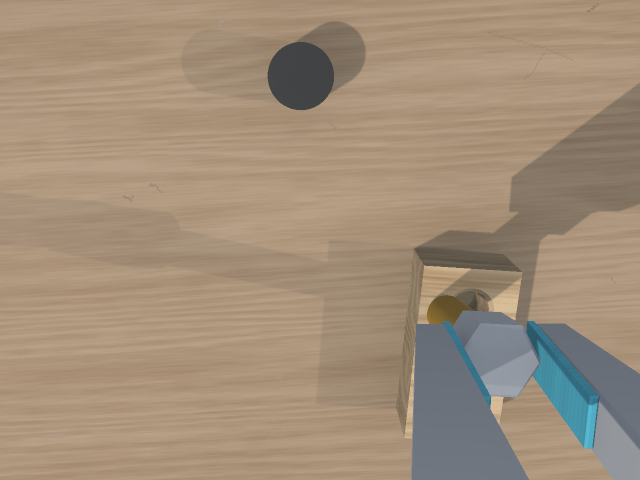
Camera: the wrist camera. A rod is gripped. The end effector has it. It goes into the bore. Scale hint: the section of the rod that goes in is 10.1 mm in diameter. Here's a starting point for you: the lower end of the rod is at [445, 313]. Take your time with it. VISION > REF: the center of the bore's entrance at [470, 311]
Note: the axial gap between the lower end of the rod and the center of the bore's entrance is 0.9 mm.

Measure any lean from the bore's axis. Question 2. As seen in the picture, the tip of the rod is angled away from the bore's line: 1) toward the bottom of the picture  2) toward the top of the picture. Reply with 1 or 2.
1

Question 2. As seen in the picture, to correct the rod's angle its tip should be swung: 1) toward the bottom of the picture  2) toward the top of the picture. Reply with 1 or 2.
2
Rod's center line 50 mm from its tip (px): [497, 359]
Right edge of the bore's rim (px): [489, 311]
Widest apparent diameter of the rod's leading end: 31 px
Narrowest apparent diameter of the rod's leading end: 30 px
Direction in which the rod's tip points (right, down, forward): [-0.01, -0.06, 1.00]
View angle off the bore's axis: 24 degrees
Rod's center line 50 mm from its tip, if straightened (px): [498, 405]
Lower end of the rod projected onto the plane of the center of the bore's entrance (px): [444, 312]
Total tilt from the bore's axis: 11 degrees
